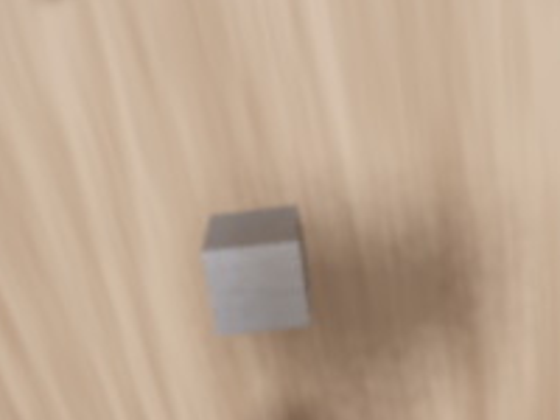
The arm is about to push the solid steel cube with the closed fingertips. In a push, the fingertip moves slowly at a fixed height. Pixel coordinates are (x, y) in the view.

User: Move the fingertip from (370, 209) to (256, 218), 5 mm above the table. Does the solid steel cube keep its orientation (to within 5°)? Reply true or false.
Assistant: false
